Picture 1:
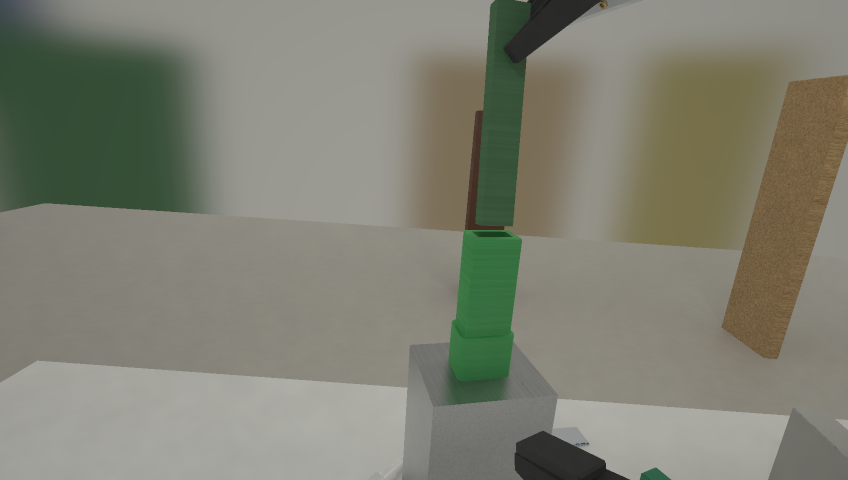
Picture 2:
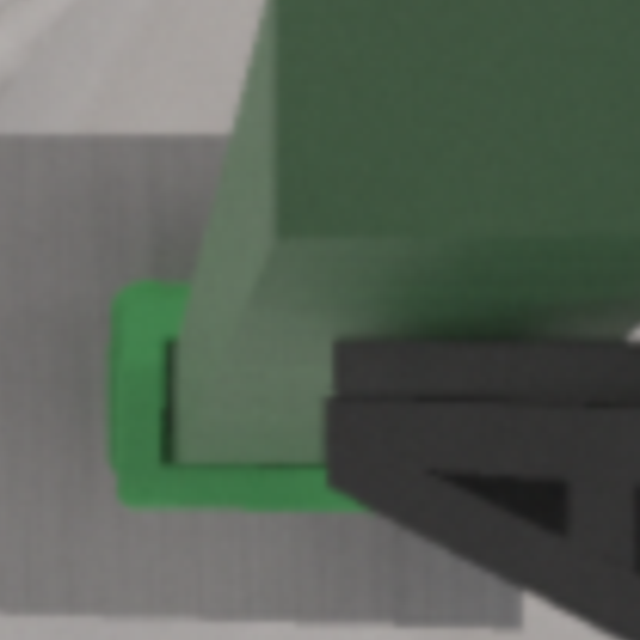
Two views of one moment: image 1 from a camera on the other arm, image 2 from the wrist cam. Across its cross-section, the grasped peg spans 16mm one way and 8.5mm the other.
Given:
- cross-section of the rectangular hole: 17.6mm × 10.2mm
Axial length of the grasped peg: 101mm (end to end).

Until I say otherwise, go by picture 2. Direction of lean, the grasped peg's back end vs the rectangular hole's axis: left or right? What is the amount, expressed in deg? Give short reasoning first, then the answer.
Leading end at (279, 408)
50 mm back along its center line: (353, 321)
If it were straight, that would be at (329, 446)
The difference has a component of 22.8 px right
At about 19.0 px/mm, that's 22.8 / 19.0 = 1.2 mm
Its back end leans asin(1.2 / 50) = 1° that way, so its leading end points left
Answer: right, 1 degree
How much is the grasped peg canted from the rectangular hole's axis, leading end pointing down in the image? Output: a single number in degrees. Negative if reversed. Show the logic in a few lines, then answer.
Leading end at (279, 408)
50 mm back along its center line: (353, 321)
If it were straight, that would be at (329, 446)
The difference has a component of 124.8 px up in the image
At about 18.42 px/mm, that's 124.8 / 18.42 = 6.8 mm
Its back end leans asin(6.8 / 50) = 8° that way, so its leading end points down in the image
Answer: +8
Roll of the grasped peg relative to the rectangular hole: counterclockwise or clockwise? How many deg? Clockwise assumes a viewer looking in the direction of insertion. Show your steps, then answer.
Across its leading end, its midline runs from (174, 408) to (385, 408)
Matched to the rectangular hole, that would run from (174, 406) to (385, 410)
So it's rolled about 1° counterclockwise
Answer: counterclockwise, 1 degree
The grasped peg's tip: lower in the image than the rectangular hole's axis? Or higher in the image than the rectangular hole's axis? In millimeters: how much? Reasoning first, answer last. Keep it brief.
Leading end at (279, 408), rectangular hole at (274, 404)
Gap along the axis ≈ 4.7 mm
Pushed straight in, it lands at (276, 406)
Its miss has a component of 1.7 px down in the image
Scale that way ≈ 12.51 px/mm
Offset = 1.7 / 12.51 = 0.1 mm
Answer: lower, 0.1 mm
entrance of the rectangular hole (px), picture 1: (492, 234)
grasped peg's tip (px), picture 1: (493, 225)
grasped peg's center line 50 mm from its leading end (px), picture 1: (501, 118)
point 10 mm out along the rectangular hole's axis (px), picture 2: (280, 409)
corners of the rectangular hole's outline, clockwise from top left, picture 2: (162, 339), (389, 342), (386, 470), (160, 465)
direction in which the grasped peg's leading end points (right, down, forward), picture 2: [0.11, 0.09, 0.99]
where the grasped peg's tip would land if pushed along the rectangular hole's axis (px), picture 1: (492, 234)
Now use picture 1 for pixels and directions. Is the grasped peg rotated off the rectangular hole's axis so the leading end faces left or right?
right
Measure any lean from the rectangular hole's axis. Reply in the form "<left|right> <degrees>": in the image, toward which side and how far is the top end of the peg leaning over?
left 2
